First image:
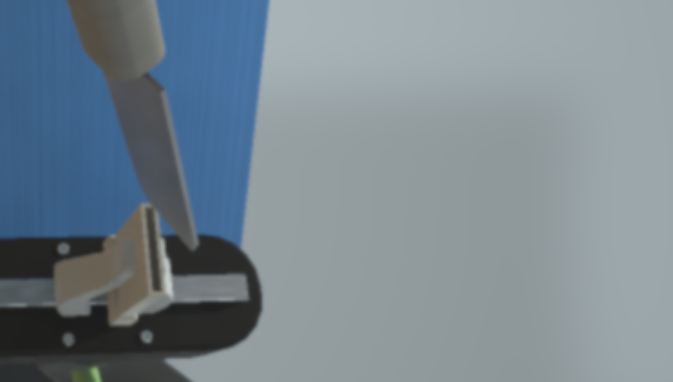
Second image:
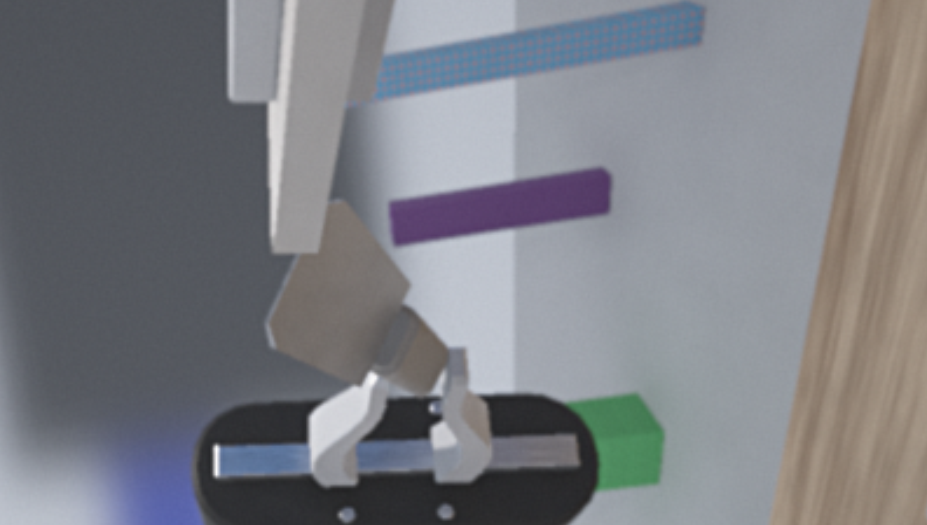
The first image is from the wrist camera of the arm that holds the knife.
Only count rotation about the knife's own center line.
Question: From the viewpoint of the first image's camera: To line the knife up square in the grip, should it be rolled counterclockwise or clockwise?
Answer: Clockwise

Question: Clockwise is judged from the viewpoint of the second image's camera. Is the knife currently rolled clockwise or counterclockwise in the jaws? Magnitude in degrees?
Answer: Clockwise, 28.4°

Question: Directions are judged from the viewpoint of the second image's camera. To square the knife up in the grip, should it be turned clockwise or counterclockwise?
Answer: Counterclockwise

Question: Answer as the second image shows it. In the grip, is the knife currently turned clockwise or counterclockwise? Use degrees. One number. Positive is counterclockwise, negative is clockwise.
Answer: -28.4

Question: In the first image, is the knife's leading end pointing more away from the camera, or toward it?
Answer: Away
